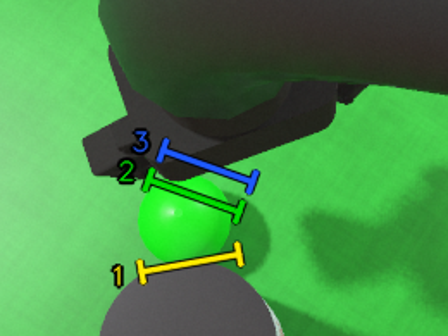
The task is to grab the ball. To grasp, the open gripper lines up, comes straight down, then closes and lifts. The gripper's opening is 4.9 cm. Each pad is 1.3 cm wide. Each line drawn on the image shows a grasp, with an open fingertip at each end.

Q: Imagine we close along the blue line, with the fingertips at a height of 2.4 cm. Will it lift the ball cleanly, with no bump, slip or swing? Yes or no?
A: No
